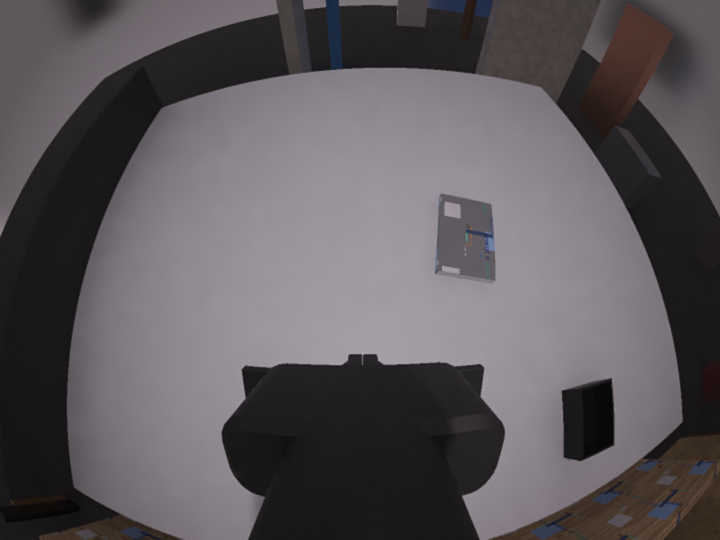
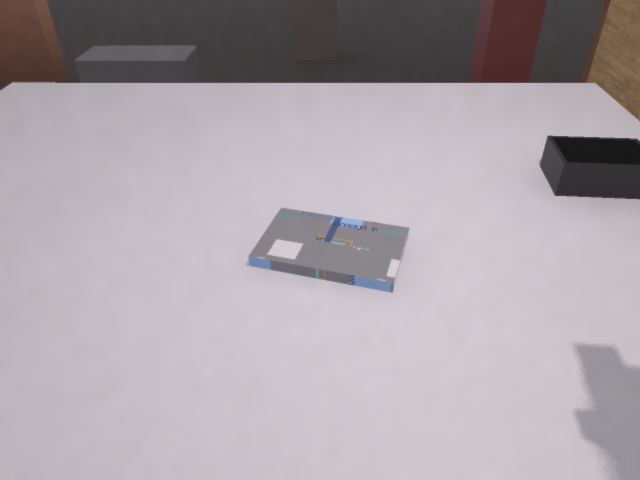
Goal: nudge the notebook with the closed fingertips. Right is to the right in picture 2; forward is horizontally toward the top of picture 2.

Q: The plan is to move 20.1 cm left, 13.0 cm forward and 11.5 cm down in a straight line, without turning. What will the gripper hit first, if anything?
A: Nothing
